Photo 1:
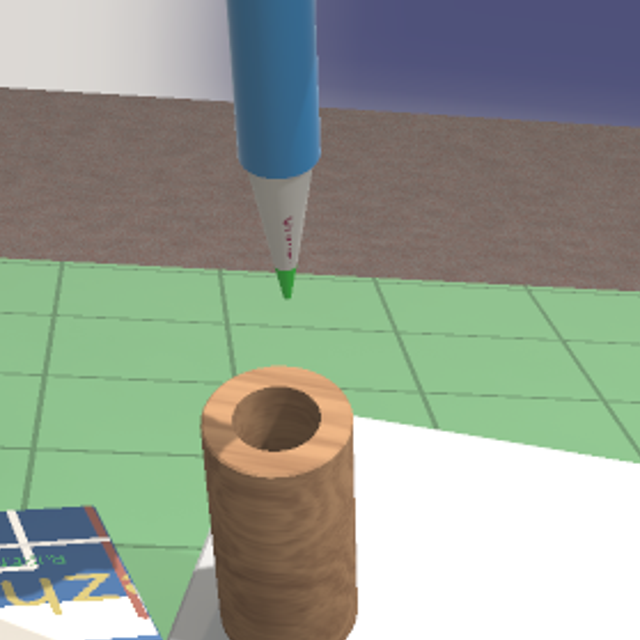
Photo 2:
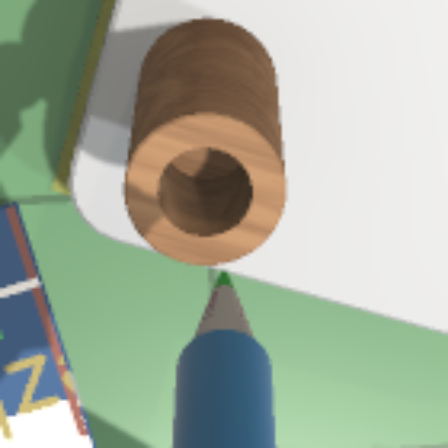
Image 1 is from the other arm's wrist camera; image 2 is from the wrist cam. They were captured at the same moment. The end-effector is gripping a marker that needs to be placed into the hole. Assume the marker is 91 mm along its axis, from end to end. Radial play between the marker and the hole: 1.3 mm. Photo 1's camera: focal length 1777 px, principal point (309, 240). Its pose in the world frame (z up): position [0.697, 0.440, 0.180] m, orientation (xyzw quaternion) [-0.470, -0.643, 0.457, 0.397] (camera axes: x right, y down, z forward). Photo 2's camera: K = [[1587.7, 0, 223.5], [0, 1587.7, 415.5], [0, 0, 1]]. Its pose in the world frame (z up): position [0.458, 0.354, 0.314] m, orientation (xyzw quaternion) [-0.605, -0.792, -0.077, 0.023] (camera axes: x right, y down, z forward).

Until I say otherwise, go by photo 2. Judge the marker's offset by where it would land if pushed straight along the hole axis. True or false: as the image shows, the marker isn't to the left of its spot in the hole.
True
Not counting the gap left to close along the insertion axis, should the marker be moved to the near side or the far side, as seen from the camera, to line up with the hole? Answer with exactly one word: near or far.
near
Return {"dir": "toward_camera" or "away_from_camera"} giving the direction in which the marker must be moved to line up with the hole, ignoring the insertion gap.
{"dir": "toward_camera"}
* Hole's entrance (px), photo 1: (276, 418)
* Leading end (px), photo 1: (287, 297)
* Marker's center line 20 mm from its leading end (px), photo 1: (281, 192)
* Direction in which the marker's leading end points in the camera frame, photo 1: [0.03, 0.76, 0.65]
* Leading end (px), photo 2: (223, 274)
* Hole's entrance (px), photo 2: (205, 192)
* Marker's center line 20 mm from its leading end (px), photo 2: (223, 344)
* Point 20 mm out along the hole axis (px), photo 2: (203, 248)
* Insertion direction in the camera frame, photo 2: [0.00, -0.51, 0.86]
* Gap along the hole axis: 27 mm
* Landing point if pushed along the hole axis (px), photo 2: (223, 198)
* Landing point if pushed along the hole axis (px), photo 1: (294, 421)
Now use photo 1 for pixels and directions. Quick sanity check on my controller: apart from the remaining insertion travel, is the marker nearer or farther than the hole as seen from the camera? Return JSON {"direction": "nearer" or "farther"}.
{"direction": "nearer"}
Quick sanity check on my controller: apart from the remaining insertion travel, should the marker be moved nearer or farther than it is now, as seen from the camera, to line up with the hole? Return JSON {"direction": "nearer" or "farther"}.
{"direction": "farther"}
